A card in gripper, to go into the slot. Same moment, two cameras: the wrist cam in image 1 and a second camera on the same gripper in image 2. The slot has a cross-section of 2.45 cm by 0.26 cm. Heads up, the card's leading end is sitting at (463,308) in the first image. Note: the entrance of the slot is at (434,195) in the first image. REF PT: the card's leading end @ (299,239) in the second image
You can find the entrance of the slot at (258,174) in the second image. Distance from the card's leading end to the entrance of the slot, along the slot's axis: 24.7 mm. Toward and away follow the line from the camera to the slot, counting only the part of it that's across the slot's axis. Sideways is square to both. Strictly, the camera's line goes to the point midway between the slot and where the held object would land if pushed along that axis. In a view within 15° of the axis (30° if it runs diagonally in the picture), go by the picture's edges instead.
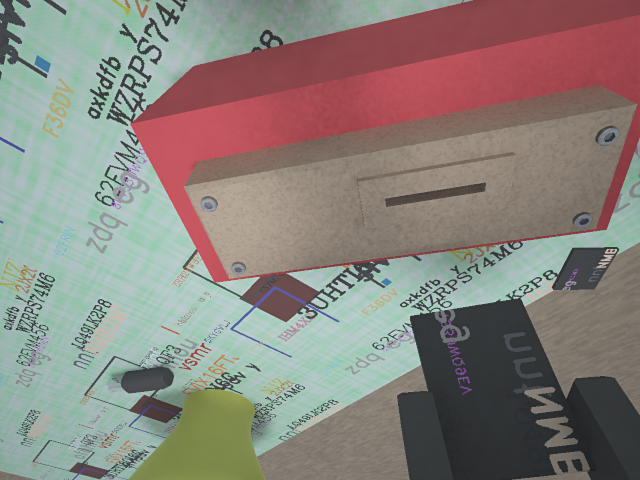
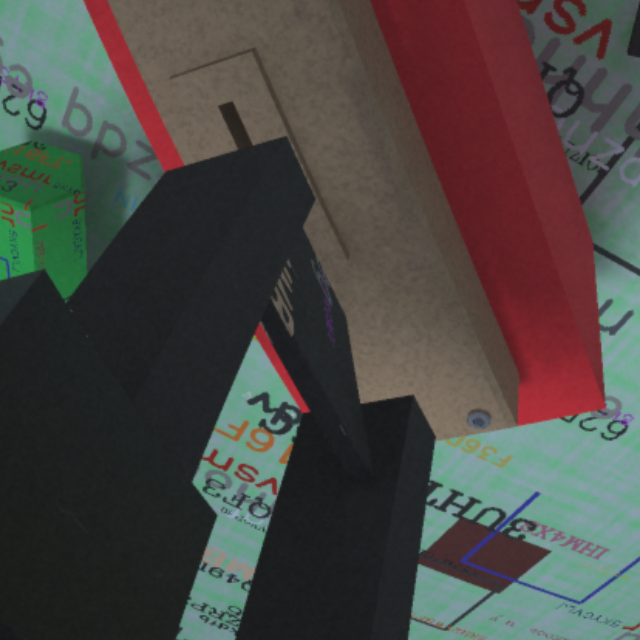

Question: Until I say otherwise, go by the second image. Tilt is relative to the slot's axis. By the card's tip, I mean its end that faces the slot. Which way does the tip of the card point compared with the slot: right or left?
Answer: Left

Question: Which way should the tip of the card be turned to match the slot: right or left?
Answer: Right

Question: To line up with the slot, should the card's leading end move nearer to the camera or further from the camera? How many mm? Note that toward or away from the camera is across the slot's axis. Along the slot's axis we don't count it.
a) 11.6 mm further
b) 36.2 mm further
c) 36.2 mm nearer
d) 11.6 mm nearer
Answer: a

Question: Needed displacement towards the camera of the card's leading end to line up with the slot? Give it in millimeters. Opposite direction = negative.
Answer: -11.6

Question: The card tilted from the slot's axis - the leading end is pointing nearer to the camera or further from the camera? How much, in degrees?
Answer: 16° further

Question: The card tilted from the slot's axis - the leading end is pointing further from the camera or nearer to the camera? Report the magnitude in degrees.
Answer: 16° further
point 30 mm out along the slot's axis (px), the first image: (471,279)
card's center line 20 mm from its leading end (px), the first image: (496,404)
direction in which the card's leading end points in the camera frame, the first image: [-0.09, -0.83, 0.55]
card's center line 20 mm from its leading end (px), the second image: (304,321)
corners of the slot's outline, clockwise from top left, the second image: (217,105), (232,101), (298,238), (283,241)
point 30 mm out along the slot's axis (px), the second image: (188,292)
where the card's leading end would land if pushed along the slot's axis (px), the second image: (342,146)
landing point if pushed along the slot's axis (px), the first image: (437,239)

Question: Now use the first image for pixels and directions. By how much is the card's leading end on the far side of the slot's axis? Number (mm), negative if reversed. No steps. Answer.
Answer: 14.3
